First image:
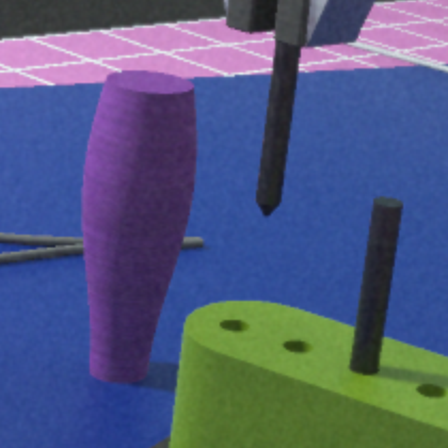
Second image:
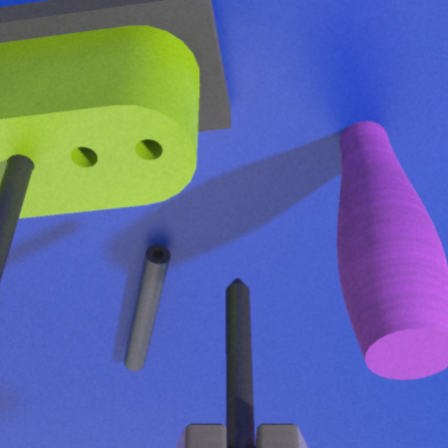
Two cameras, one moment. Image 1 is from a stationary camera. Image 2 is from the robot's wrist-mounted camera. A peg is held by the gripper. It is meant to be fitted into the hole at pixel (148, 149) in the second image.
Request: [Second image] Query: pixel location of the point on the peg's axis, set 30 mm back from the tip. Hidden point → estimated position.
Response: (240, 426)
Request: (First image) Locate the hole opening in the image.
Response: (234, 325)
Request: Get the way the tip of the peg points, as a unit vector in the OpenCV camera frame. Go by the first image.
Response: [-0.15, 0.97, 0.21]
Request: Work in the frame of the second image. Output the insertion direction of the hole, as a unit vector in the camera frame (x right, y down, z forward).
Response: [0.00, -0.69, 0.73]
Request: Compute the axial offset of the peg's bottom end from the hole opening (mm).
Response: 8.8 mm
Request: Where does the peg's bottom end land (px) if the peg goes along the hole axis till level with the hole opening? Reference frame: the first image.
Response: (260, 262)
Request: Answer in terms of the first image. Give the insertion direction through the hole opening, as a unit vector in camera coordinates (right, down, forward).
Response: [-0.15, 0.97, 0.21]
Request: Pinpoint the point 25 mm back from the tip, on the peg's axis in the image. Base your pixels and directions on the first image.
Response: (283, 80)
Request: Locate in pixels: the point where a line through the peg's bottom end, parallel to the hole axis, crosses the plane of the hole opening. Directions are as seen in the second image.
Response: (236, 245)
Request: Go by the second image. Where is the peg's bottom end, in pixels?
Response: (237, 279)
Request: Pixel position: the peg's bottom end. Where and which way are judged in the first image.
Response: (266, 215)
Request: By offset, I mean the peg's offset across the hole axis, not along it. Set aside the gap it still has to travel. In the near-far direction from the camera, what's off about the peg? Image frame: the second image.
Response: It's too far from the camera.
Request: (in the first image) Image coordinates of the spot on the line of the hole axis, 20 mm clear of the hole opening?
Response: (249, 207)
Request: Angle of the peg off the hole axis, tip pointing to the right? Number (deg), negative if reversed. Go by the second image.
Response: 0.0
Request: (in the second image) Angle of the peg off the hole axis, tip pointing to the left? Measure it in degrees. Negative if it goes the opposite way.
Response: 0.0
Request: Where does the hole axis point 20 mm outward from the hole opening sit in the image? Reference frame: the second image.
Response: (139, 233)
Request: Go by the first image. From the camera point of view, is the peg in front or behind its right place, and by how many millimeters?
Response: Behind, 29.6 mm
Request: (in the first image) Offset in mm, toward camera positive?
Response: -29.6 mm
